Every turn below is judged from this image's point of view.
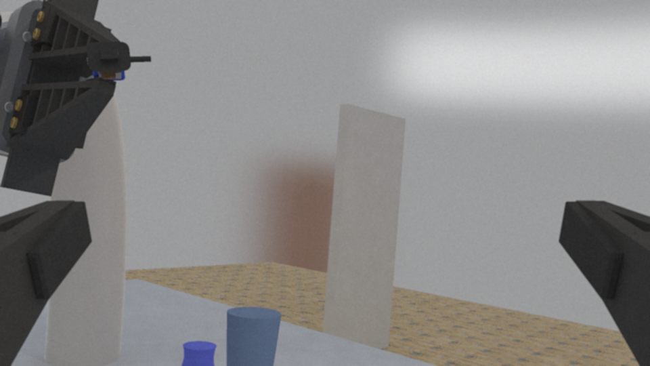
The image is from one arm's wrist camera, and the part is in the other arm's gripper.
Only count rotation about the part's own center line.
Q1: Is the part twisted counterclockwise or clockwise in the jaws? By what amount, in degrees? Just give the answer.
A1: 18 deg counterclockwise

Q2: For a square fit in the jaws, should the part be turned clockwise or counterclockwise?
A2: clockwise
